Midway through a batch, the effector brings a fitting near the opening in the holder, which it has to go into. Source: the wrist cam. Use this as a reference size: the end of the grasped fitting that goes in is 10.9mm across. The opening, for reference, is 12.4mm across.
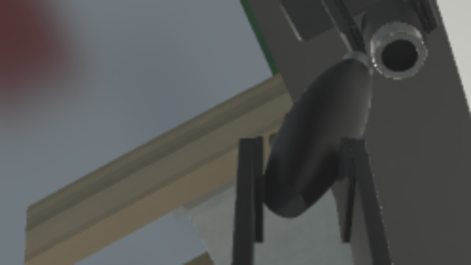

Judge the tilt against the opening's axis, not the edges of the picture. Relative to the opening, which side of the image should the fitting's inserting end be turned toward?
Left
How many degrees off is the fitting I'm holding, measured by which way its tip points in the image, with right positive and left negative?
21°
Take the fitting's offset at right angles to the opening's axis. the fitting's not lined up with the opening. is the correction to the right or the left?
to the right
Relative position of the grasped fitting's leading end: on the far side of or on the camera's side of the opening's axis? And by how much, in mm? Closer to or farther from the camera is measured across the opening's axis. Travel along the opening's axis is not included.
5 mm to the camera's side
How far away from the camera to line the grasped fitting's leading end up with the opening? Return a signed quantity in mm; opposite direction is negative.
+5
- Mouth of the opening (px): [399, 55]
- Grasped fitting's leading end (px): [358, 65]
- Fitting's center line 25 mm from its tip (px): [336, 105]
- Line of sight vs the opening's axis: 32 degrees
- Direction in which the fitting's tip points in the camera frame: [0.36, -0.59, 0.72]
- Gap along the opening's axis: 7 mm
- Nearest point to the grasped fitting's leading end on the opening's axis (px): [403, 66]
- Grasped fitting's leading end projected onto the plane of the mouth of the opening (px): [356, 54]
